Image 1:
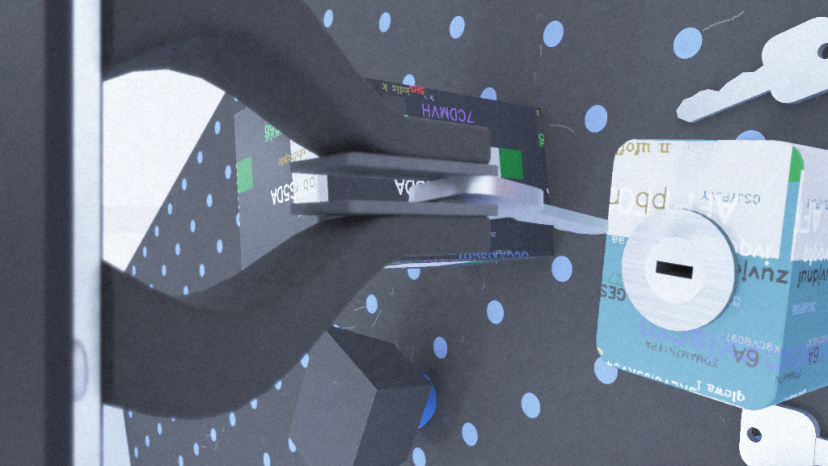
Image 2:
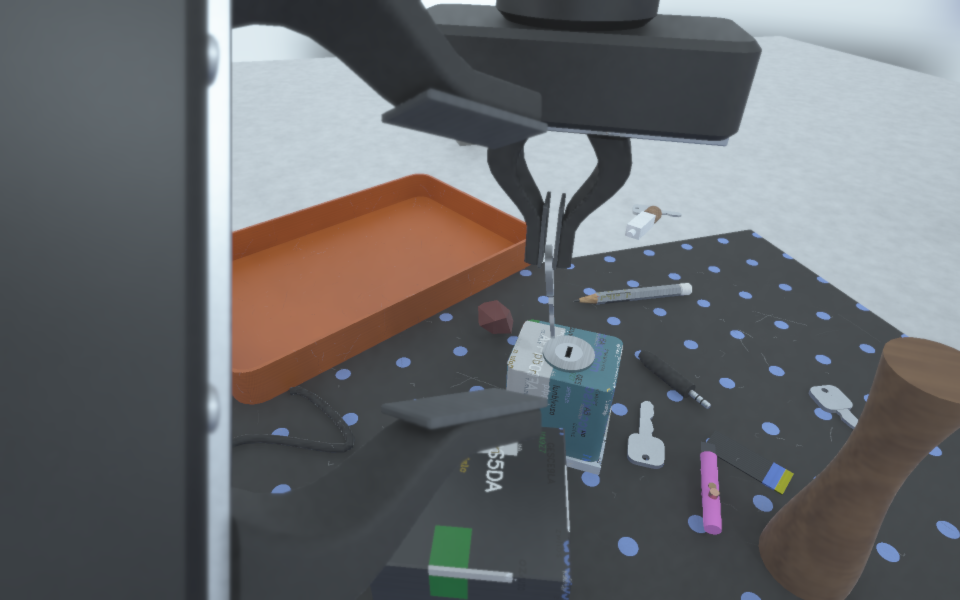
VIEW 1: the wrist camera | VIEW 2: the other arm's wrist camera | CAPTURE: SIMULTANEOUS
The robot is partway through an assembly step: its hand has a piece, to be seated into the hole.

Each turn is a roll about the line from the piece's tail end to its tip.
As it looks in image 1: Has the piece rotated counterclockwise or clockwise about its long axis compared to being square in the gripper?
counterclockwise

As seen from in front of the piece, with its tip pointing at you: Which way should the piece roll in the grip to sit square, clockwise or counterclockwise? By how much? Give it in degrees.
counterclockwise, 6°
